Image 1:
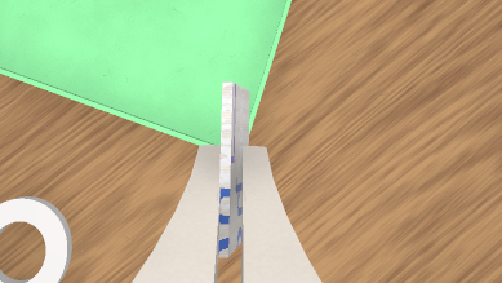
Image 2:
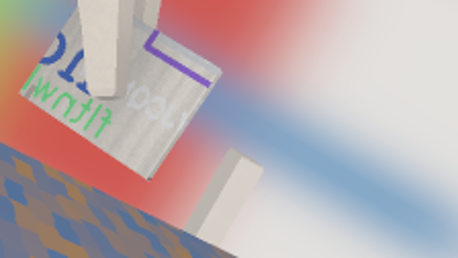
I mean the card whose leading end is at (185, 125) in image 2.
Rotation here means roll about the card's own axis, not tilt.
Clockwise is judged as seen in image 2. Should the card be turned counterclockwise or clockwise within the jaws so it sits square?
Counterclockwise
